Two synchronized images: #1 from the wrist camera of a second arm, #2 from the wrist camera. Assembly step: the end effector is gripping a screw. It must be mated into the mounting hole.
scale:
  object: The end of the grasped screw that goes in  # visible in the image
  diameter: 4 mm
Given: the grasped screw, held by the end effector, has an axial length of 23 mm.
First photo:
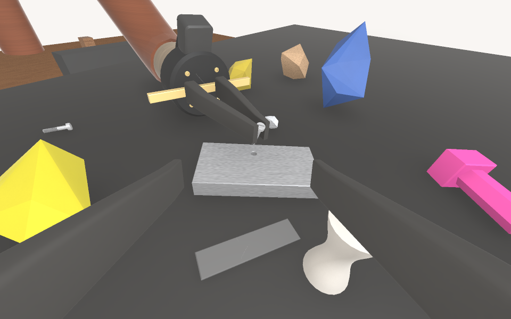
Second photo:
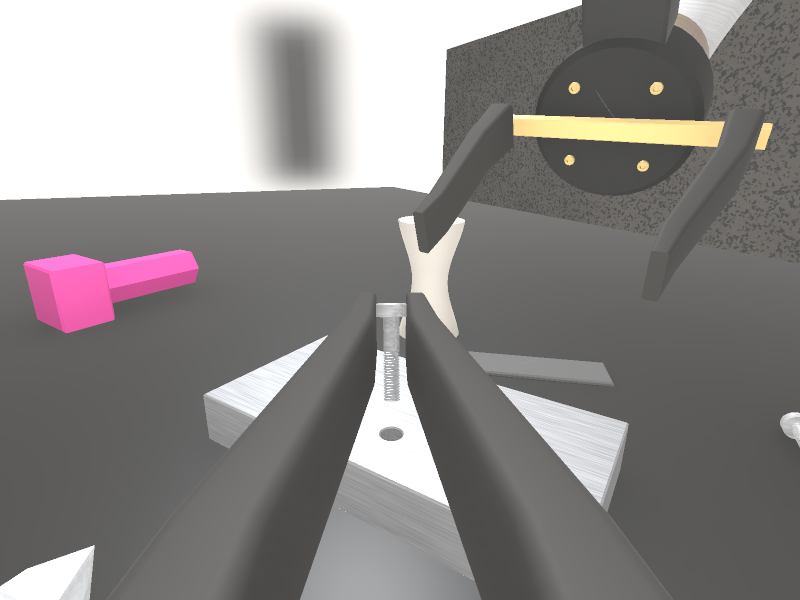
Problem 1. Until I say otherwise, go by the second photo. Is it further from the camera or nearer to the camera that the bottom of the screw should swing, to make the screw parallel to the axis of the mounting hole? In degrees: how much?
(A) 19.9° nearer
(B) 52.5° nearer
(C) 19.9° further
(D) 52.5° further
C
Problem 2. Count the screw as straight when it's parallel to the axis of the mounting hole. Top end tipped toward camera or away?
away
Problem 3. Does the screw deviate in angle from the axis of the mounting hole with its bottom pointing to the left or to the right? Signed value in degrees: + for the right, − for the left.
0.5
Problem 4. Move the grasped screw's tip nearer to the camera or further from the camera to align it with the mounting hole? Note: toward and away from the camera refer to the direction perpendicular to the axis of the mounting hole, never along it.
Further
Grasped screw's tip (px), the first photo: (253, 142)
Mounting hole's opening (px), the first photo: (253, 153)
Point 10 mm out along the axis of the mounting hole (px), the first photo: (254, 144)
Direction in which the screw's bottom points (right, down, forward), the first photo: [-0.27, 0.52, 0.81]
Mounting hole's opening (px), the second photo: (391, 433)
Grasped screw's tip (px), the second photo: (391, 400)
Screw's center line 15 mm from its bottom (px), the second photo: (391, 337)
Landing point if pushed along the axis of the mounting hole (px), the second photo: (391, 439)
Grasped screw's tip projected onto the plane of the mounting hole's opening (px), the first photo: (252, 152)
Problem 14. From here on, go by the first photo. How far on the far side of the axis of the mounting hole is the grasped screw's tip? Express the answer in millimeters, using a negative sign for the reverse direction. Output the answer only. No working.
1.7
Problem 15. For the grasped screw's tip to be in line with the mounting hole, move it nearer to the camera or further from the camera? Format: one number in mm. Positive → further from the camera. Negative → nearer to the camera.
-1.7
